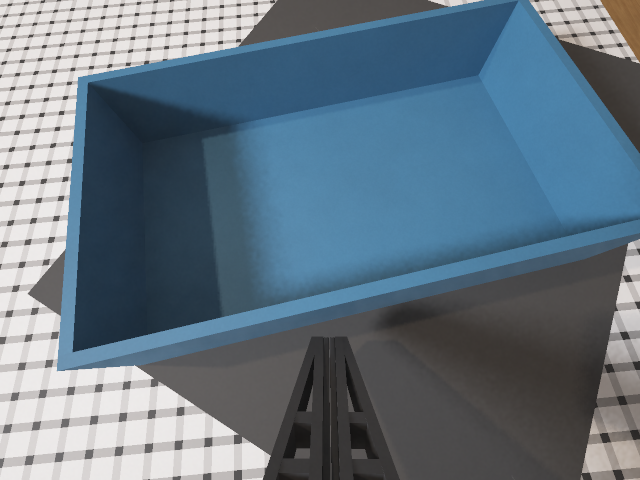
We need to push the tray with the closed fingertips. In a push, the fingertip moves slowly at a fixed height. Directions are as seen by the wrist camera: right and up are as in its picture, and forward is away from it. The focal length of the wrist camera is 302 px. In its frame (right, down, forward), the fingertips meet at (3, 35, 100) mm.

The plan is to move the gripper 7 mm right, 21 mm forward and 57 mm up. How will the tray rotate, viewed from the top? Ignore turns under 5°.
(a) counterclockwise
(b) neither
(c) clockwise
b

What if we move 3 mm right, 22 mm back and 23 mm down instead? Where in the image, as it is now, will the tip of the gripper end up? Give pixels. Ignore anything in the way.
(343, 464)
